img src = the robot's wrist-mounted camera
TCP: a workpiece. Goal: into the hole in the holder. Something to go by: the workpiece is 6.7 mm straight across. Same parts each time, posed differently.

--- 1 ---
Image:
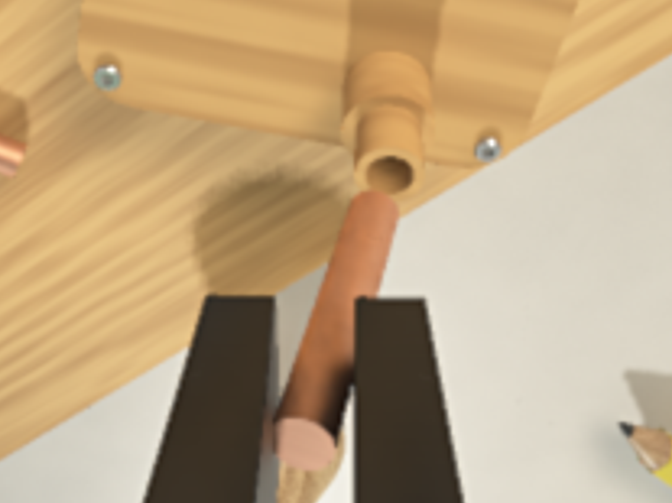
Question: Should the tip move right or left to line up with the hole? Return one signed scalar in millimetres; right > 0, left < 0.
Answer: +2
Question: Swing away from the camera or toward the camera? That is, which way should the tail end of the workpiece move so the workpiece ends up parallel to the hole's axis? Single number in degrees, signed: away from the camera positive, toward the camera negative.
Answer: +6
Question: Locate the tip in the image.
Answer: (374, 211)
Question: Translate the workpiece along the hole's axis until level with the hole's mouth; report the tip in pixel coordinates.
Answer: (373, 156)
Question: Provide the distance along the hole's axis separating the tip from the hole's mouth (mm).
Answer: 11 mm

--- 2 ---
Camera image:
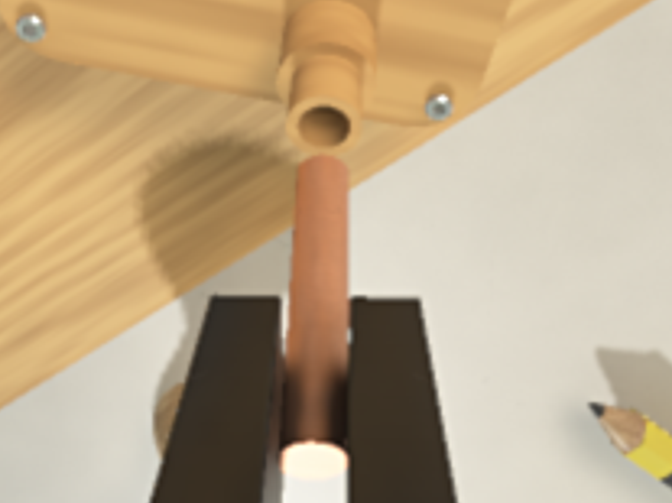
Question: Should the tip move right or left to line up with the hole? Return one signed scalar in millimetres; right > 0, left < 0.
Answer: 0
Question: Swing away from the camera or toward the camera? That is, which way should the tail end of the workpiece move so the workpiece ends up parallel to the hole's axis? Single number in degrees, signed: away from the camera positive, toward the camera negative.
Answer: -7
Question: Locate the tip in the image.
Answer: (323, 173)
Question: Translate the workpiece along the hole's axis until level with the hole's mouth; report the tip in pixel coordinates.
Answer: (324, 141)
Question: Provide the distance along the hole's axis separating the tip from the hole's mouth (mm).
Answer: 6 mm

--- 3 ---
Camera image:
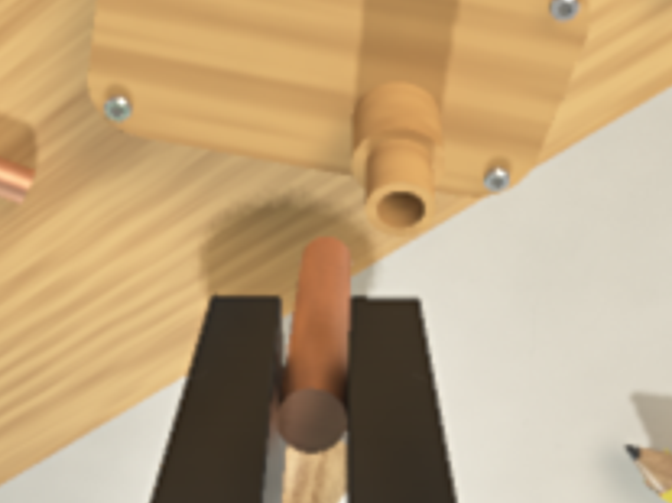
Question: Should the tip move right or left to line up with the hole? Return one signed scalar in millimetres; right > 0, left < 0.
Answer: +10
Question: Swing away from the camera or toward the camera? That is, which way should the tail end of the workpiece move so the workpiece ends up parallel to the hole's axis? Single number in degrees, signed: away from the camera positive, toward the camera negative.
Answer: +22
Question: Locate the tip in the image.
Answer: (326, 260)
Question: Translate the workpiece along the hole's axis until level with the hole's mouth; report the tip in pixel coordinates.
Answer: (328, 208)
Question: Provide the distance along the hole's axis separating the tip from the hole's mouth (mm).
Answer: 10 mm
